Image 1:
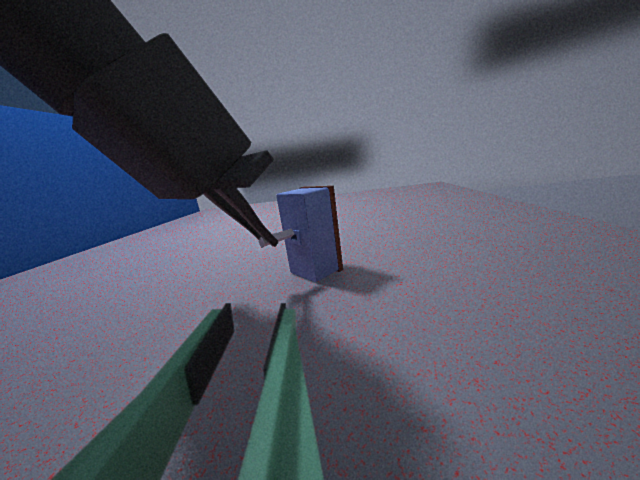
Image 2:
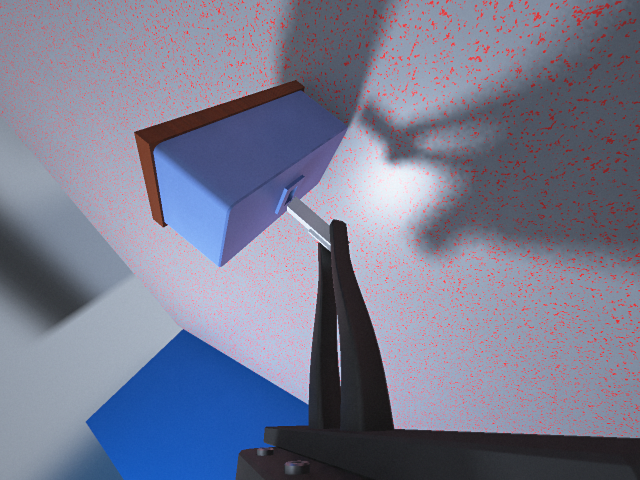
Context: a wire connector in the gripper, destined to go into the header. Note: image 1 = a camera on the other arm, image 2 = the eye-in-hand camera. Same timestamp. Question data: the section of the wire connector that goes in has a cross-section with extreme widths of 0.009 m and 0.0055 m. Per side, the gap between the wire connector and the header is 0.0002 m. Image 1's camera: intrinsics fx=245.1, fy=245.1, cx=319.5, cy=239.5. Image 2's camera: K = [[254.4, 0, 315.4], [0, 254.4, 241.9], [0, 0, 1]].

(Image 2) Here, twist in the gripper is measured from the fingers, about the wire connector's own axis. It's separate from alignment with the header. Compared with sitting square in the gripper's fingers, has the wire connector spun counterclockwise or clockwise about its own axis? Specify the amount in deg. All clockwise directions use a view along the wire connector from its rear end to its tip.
31 deg counterclockwise
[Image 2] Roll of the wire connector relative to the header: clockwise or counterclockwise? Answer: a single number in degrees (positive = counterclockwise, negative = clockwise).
31
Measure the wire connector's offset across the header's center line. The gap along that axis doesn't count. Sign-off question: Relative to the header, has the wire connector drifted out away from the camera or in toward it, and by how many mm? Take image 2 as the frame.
In toward the camera, 5 mm
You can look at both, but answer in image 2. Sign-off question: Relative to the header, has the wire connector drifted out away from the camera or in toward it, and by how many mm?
In toward the camera, 5 mm
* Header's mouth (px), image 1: (293, 237)
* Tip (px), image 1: (291, 232)
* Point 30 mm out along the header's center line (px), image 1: (265, 247)
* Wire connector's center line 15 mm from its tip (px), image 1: (276, 237)
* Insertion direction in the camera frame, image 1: [0.72, -0.30, 0.63]
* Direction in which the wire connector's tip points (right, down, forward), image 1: [0.76, -0.29, 0.57]
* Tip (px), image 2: (290, 203)
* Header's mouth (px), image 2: (290, 196)
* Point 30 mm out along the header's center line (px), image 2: (343, 238)
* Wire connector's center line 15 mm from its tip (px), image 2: (317, 226)
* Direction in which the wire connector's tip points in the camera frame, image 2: [-0.75, -0.66, -0.01]
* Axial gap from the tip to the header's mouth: 3 mm
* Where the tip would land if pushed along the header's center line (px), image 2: (285, 198)
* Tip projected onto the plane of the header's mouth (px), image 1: (294, 231)
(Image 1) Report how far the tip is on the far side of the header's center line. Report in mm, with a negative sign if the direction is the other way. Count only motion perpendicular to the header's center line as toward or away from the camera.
-4
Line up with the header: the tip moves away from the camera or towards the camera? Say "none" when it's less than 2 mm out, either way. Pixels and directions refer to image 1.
Away
